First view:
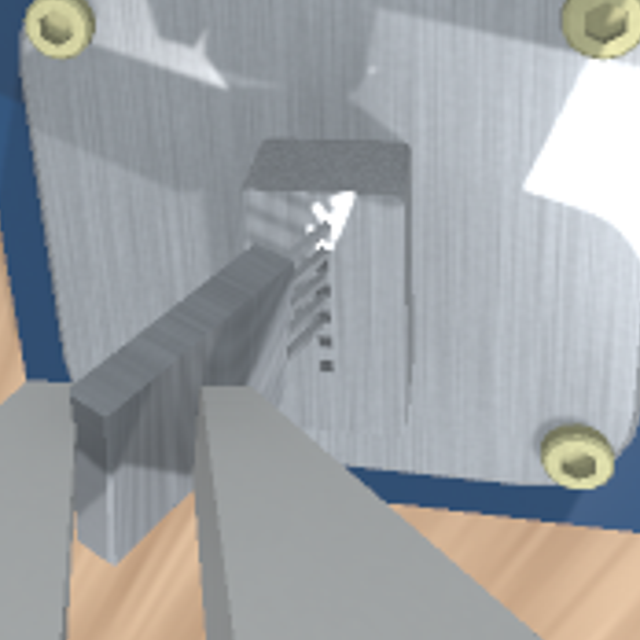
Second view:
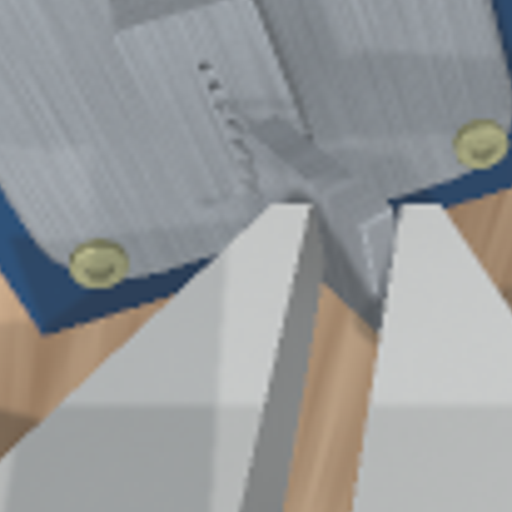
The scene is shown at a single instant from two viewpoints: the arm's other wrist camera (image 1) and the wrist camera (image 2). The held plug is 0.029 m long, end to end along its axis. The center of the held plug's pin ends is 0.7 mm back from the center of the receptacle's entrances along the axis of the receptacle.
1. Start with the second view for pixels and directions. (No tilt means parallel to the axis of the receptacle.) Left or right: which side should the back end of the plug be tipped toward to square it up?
Left
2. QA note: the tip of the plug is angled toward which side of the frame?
Left
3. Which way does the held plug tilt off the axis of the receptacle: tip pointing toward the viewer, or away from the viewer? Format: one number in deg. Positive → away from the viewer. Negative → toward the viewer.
6
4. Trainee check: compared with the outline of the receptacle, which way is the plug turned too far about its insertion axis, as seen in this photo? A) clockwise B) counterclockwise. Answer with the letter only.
A
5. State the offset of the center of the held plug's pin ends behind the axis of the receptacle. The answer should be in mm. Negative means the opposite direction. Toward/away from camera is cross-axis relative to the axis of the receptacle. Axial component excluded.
4.4
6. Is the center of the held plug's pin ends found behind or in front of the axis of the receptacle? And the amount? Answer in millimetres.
4.4 mm behind
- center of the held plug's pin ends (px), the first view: (323, 276)
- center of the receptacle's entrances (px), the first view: (323, 317)
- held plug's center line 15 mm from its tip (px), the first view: (215, 371)
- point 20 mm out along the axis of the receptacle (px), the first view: (286, 479)
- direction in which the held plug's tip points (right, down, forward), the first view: [0.64, -0.36, 0.67]
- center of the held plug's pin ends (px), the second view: (235, 144)
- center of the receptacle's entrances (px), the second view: (222, 106)
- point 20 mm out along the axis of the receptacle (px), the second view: (244, 236)
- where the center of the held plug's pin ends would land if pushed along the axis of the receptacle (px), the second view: (234, 139)
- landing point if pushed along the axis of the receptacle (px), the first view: (324, 271)
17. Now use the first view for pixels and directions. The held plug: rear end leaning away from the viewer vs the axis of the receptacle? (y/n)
yes
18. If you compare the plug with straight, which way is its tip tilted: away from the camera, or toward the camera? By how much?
Toward the camera, 7 degrees
